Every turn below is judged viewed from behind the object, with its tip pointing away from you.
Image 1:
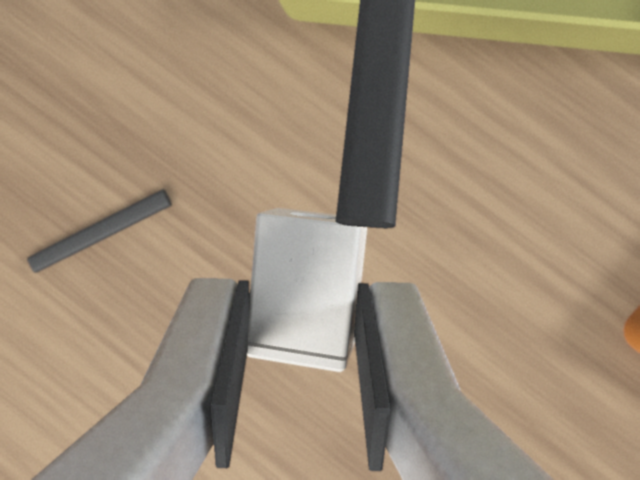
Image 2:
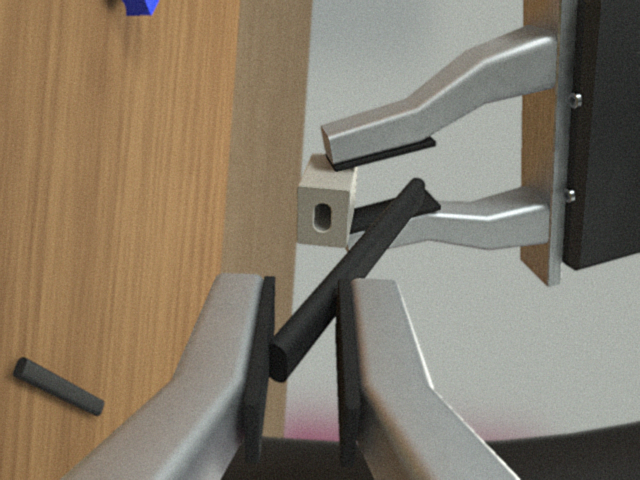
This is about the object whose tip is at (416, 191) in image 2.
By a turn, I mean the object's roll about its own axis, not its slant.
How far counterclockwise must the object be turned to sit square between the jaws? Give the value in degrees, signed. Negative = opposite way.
-1
